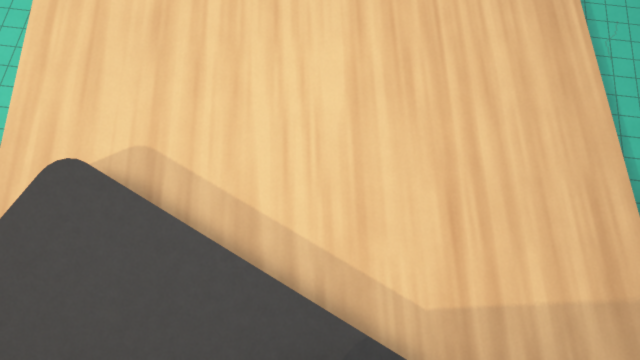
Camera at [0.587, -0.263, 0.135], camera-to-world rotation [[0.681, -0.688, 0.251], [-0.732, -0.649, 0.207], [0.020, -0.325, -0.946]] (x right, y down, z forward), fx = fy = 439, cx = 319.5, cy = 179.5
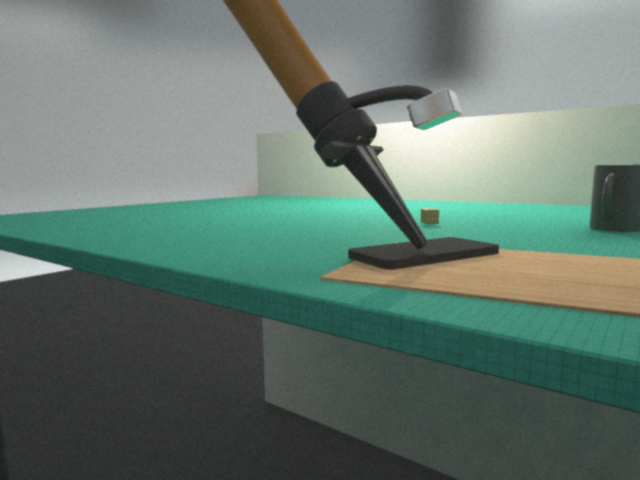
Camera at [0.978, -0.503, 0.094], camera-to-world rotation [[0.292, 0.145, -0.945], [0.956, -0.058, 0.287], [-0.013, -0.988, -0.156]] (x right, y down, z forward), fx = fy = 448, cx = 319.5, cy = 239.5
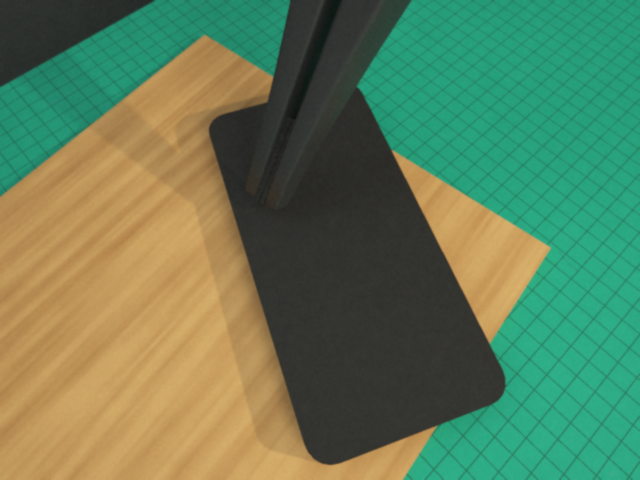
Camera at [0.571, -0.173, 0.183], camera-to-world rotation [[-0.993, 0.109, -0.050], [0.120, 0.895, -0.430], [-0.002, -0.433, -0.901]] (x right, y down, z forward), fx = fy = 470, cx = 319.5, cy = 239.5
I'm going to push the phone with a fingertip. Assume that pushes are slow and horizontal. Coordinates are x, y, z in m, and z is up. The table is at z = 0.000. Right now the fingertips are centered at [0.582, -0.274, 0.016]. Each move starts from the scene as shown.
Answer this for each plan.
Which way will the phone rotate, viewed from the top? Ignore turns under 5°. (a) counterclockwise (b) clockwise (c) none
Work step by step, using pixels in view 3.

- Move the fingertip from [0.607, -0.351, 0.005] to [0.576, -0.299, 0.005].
Center of mass: [337, 242]
Path: [206, 82] to [276, 161]
Looking along the push, its line passes 0.003 m left of the center of mass.
That leaves almost no lever to turn it.
Answer: c

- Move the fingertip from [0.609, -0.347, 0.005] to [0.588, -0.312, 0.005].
Center of mass: [337, 242]
Path: [201, 89] to [247, 141]
Looking along the push, its line passes 0.001 m right of the center of mass.
That leaves almost no lever to turn it.
Answer: c
